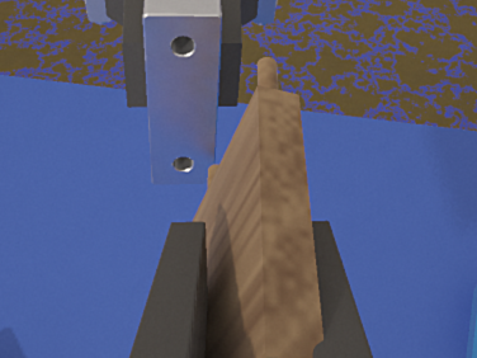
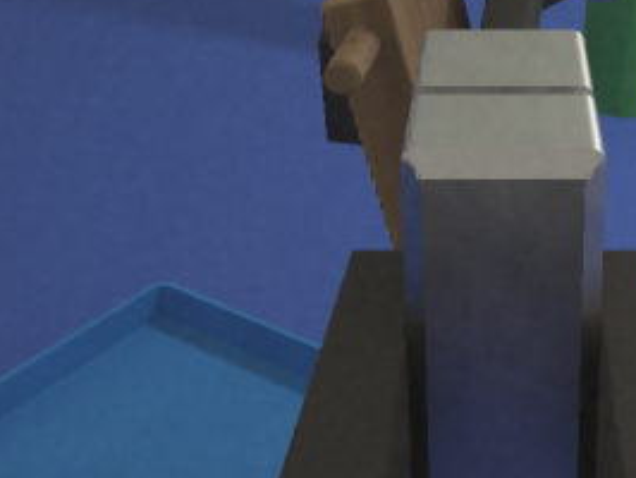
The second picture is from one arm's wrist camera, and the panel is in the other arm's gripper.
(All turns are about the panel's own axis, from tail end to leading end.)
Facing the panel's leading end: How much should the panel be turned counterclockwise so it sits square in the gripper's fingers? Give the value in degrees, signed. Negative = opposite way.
-19

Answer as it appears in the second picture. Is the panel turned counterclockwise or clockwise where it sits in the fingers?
Counterclockwise

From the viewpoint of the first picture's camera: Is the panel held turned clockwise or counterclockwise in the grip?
Clockwise

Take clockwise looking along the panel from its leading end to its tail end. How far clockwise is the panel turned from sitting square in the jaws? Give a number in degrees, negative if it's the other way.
-19
